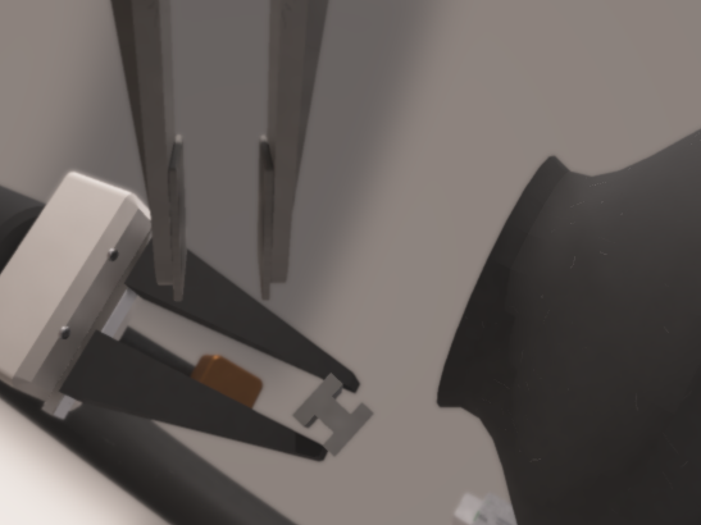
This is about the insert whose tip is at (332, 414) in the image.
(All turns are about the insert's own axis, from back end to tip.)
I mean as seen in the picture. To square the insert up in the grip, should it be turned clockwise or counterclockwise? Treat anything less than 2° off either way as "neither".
counterclockwise
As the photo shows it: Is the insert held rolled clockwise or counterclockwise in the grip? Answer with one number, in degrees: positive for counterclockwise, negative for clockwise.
-16.5
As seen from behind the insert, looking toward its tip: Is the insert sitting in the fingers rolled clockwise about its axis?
no
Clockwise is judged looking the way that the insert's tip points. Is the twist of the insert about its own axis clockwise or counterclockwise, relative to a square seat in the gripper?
counterclockwise
